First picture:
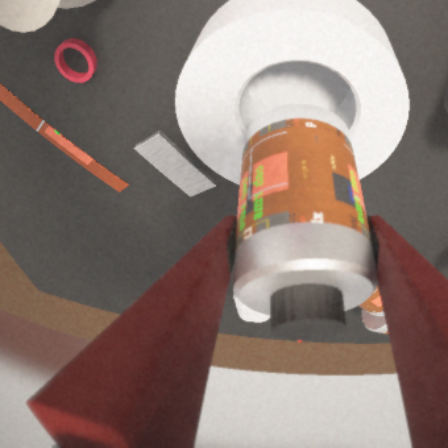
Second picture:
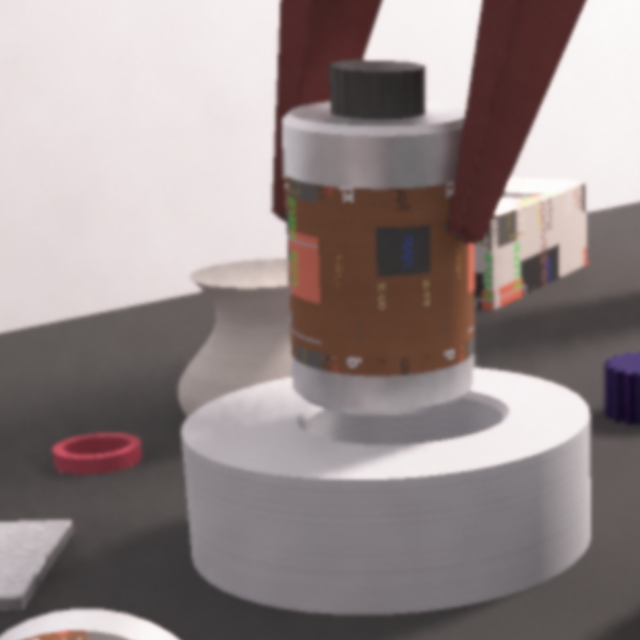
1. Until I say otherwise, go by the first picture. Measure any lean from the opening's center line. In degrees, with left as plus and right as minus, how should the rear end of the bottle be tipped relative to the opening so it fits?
+3°
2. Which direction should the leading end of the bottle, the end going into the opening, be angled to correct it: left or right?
right
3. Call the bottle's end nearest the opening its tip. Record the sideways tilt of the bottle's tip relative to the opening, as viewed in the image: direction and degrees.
Left, 3°
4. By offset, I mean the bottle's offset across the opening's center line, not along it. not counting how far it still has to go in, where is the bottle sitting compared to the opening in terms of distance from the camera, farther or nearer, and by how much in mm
farther, 9.0 mm
